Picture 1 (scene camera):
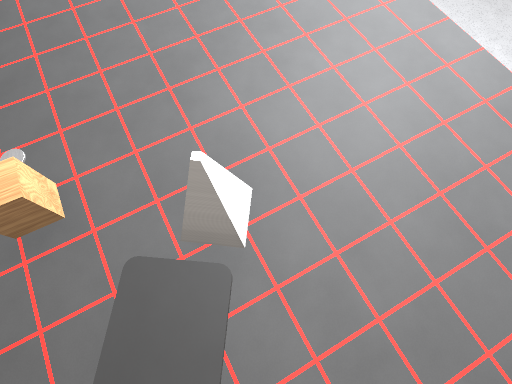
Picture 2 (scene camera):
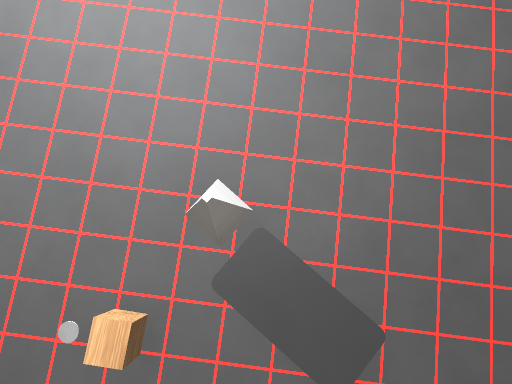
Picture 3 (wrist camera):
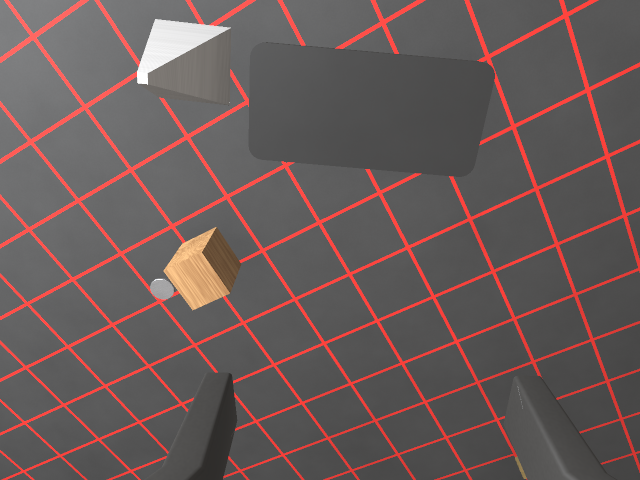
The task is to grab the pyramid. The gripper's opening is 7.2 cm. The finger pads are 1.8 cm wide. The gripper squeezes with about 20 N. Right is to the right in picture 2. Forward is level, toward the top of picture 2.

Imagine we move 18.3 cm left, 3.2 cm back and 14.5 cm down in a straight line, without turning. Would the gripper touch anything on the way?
No.
